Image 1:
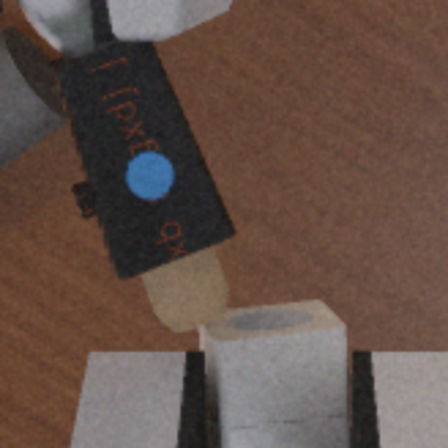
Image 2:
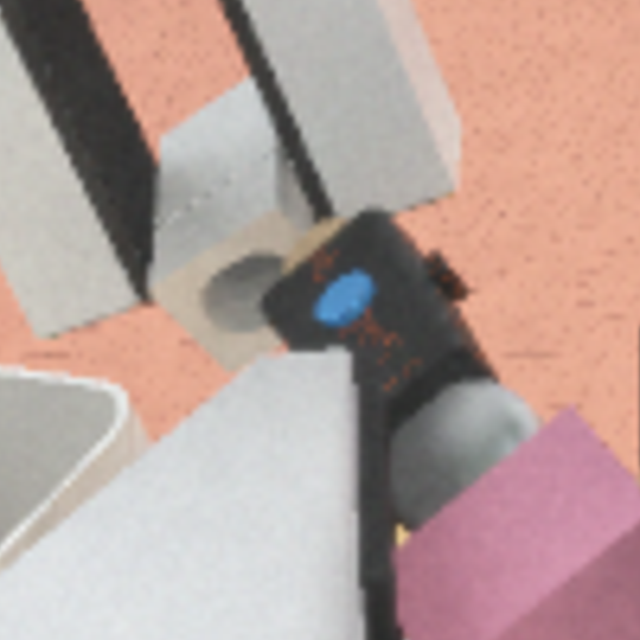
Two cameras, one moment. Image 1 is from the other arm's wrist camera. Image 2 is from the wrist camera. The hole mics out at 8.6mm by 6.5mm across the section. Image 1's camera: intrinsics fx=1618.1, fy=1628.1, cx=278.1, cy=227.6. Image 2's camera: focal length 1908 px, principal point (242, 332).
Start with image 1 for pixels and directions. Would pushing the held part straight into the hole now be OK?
Not yet. Tilt the held part's rear end 16° right and 2° away from the camera, pivoting on its tip. Move the held part 6.9 mm right and 1.7 mm away from the camera. Then guide it straight in.
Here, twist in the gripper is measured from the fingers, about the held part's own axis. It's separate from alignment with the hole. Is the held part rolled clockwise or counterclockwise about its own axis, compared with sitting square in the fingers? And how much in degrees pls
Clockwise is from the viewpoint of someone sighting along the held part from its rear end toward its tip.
33° counterclockwise
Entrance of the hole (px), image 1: (270, 320)
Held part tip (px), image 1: (199, 320)
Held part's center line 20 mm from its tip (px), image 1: (128, 127)
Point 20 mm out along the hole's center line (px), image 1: (258, 117)
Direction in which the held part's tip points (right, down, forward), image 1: [0.32, 0.91, 0.26]
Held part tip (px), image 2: (321, 250)
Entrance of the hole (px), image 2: (252, 293)
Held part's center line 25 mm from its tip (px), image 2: (421, 398)
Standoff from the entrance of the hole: 0.9 mm
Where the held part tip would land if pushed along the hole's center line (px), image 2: (321, 243)
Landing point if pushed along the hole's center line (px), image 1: (199, 329)
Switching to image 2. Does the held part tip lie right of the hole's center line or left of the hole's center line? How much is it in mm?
5.6 mm right
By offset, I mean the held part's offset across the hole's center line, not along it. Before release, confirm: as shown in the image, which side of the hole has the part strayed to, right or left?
Right
